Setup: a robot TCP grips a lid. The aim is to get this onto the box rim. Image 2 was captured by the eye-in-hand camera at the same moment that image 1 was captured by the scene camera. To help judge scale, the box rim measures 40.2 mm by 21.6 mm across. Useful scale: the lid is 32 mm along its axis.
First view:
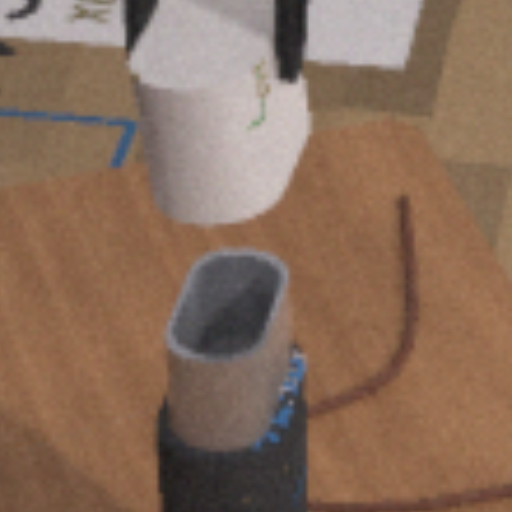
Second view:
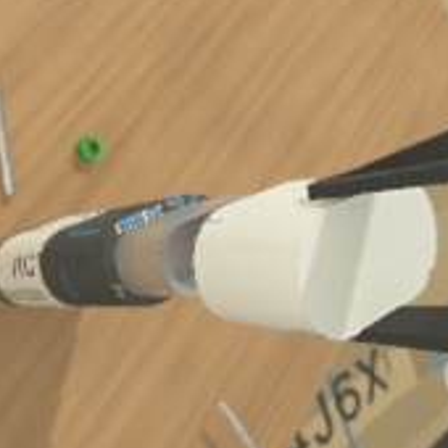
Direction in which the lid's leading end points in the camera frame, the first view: [0.12, 0.81, 0.57]
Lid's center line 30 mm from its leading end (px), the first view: (212, 38)
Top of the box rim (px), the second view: (219, 243)
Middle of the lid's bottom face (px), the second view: (268, 248)

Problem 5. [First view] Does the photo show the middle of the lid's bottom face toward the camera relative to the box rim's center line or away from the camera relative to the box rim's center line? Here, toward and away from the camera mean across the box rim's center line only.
Away

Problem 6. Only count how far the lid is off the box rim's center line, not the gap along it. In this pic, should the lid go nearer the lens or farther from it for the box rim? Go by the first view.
Nearer
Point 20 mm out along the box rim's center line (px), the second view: (265, 239)
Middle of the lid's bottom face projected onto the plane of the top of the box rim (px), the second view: (195, 254)
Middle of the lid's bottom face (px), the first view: (233, 161)
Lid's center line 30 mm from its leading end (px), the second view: (366, 254)
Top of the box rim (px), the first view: (227, 304)
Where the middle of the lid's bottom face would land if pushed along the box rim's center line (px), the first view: (237, 280)
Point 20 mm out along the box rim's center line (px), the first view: (224, 227)

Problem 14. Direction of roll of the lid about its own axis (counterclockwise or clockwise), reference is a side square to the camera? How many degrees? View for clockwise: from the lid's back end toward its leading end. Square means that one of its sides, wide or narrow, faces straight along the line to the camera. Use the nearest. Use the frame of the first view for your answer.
Clockwise, 20°
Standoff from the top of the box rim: 30.6 mm

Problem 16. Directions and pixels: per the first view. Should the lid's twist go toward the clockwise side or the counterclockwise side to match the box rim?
counterclockwise

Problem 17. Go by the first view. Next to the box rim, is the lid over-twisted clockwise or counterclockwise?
clockwise

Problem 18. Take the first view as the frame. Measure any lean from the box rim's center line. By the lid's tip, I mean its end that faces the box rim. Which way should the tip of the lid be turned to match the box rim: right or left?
Left

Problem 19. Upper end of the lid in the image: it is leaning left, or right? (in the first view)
left

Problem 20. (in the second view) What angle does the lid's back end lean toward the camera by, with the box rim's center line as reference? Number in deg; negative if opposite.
-2
